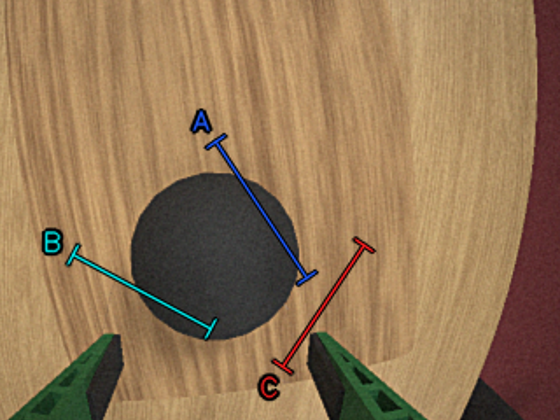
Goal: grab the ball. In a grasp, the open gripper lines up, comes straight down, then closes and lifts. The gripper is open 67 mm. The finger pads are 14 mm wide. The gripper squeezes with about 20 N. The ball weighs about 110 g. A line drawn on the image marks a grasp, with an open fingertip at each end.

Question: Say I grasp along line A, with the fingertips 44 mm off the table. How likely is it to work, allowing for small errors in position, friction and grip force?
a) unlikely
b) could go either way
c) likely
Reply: a
